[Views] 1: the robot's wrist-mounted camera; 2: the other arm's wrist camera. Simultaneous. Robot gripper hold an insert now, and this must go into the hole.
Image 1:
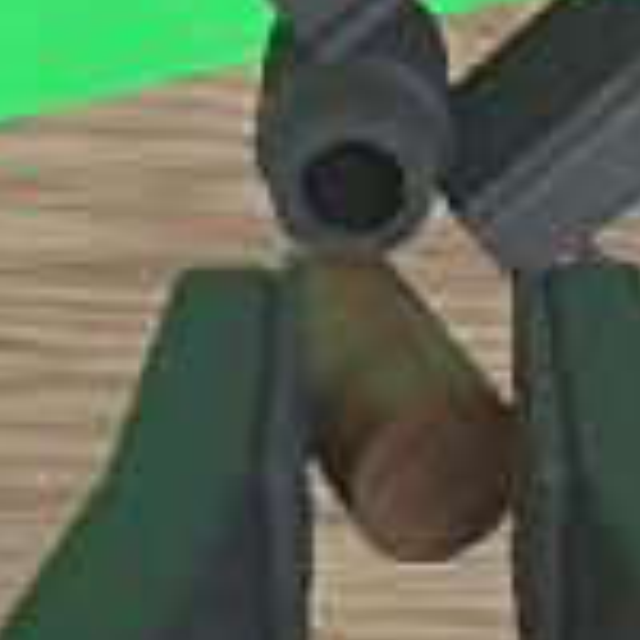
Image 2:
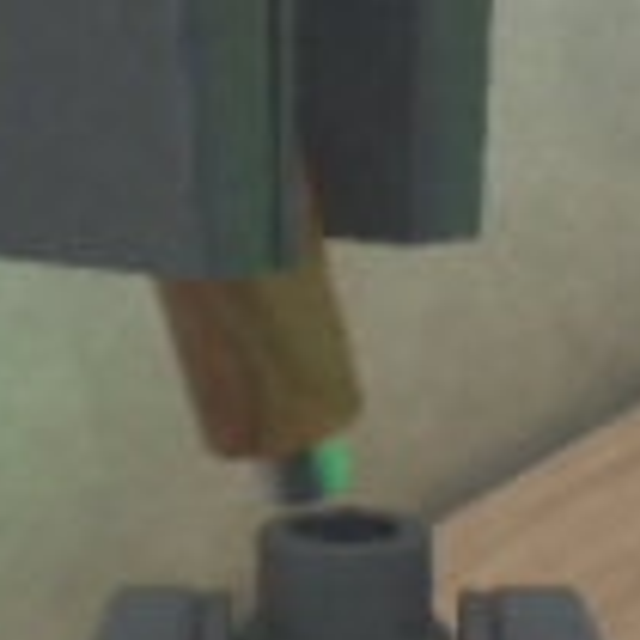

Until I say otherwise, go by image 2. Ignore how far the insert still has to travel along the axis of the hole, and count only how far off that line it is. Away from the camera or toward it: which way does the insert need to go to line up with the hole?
toward

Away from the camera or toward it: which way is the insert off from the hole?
away

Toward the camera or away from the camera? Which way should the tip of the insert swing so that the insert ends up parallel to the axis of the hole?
Toward

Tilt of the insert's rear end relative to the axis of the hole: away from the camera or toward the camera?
Toward

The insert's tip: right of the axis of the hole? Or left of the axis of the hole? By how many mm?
Left, 3.1 mm

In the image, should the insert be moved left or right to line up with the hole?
Right

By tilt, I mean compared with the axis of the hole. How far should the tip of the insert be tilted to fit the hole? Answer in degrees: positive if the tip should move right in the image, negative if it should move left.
-13.4°

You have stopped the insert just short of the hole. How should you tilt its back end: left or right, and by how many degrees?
Right, 13.4°
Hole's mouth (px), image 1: (352, 189)
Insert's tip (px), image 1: (300, 284)
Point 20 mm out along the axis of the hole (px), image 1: (348, 333)
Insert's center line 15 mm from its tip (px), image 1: (377, 389)
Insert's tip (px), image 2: (300, 482)
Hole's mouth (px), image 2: (344, 527)
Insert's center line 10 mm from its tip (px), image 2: (265, 360)
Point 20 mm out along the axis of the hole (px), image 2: (344, 233)
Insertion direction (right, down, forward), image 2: [0.00, 1.00, 0.09]
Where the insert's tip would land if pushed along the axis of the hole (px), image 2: (300, 501)
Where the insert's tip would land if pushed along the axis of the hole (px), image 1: (301, 275)
